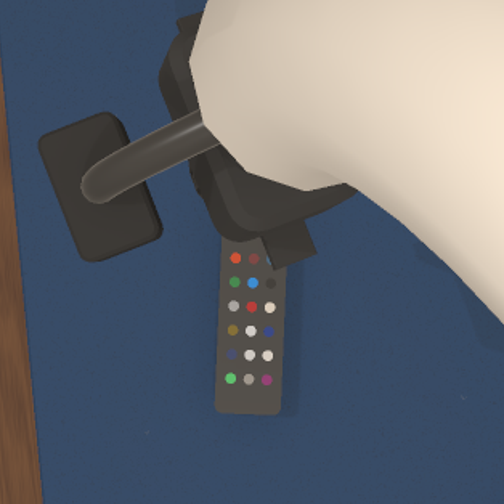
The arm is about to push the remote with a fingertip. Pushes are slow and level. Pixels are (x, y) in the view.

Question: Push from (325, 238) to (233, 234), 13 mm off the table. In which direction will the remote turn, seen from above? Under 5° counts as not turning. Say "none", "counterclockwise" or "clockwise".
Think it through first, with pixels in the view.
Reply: In the view, it goes mostly left.
The center of mass is at (252, 288).
The push's line passes above the center of mass.
Pushing left, above the center of mass, turns it counterclockwise.
Answer: counterclockwise
